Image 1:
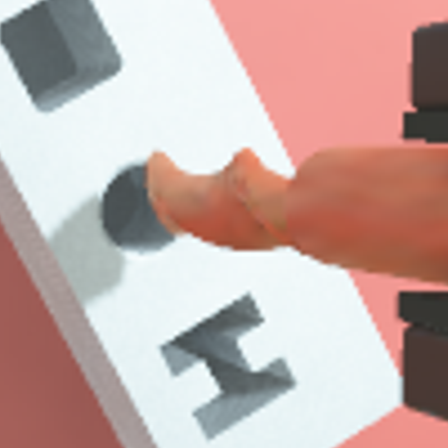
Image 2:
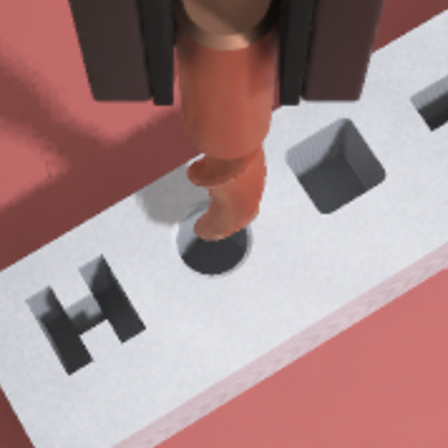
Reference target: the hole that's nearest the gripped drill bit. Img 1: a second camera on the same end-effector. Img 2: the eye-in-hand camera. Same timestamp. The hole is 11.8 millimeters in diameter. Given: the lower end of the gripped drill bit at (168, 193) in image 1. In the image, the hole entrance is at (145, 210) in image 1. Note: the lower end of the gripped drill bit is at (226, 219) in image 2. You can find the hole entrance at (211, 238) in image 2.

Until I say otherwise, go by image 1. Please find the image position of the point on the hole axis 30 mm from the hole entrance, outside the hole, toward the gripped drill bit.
(231, 229)
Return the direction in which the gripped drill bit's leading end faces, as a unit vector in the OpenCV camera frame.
[-0.22, 0.00, 0.98]
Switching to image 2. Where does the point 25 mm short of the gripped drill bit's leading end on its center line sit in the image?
(226, 172)
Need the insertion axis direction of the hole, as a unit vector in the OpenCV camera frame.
[0.03, 0.31, 0.95]
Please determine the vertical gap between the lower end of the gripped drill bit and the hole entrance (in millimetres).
10.2 mm
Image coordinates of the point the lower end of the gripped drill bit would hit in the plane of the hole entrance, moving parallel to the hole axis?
(228, 235)
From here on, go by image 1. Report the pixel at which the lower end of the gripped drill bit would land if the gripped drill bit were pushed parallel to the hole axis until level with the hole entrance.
(142, 188)
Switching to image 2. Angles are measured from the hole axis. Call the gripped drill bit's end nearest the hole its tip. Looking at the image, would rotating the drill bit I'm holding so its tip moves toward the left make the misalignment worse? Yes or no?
Yes
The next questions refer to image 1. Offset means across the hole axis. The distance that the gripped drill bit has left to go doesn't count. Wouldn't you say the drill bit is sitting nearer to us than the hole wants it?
Yes
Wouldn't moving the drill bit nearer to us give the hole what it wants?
No
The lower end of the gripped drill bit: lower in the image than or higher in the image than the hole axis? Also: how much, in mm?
Higher, 2.6 mm
